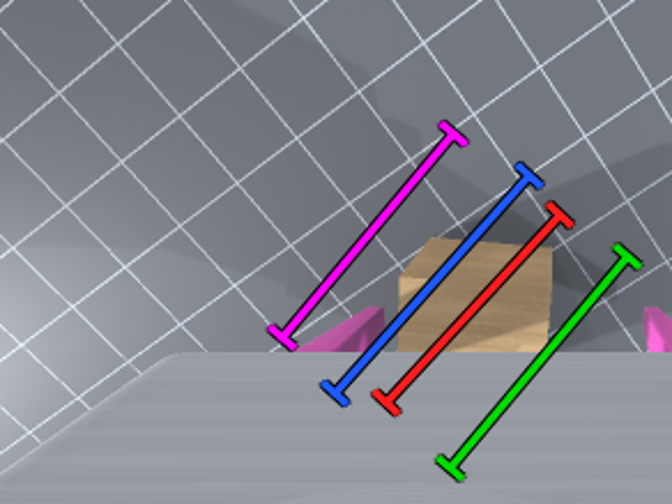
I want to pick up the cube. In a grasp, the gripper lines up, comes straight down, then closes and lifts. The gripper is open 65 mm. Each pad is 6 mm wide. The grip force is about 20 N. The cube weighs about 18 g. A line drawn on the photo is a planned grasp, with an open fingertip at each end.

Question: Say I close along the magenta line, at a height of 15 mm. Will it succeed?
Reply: No
